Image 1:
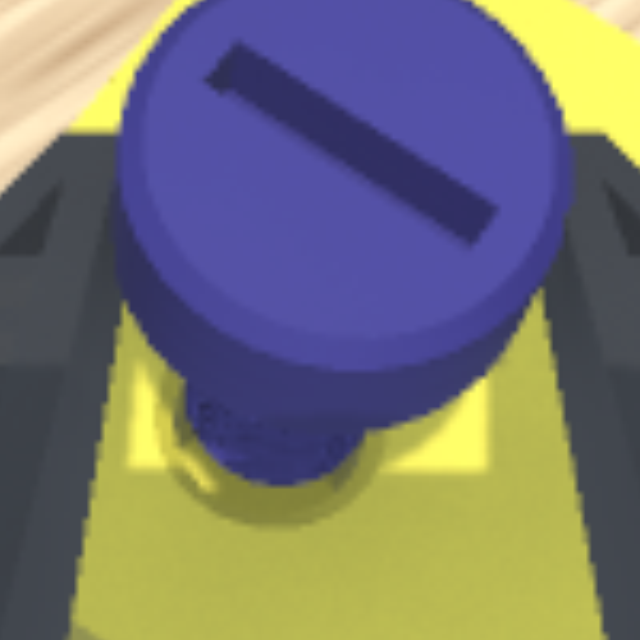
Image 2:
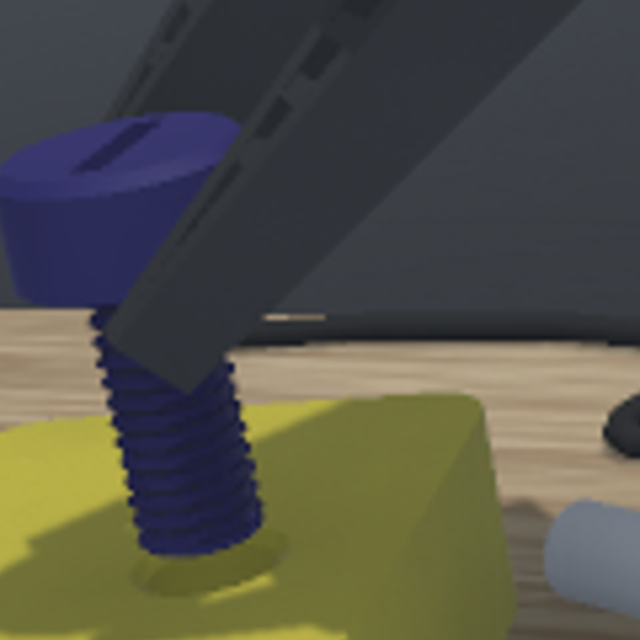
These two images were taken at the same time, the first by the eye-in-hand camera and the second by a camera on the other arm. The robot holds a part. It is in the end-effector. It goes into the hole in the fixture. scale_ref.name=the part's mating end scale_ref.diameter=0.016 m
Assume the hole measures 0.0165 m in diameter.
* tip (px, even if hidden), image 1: [277, 401]
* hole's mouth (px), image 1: [271, 418]
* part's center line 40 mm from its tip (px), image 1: [334, 203]
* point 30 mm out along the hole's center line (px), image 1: [310, 282]
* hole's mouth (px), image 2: [210, 560]
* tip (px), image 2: [202, 532]
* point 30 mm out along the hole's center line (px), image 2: [159, 331]
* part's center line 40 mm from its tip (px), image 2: [134, 220]
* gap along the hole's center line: 3.7 mm
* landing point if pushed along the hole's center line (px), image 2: [208, 560]
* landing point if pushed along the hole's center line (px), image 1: [273, 416]
